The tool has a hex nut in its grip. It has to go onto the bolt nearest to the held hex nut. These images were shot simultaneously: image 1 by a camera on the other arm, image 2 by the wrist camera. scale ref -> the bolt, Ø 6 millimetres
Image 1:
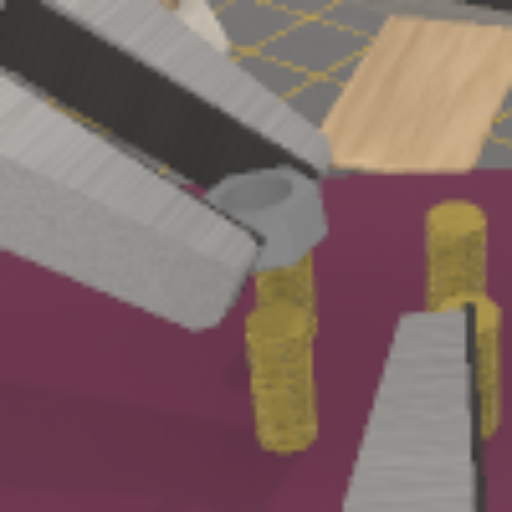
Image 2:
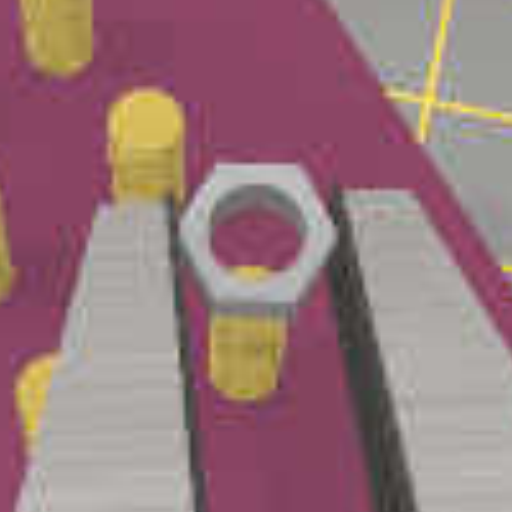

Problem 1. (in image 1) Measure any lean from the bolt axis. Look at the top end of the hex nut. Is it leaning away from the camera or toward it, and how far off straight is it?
Away from the camera, 6.5 degrees

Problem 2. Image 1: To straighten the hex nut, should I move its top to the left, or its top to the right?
Top to the right
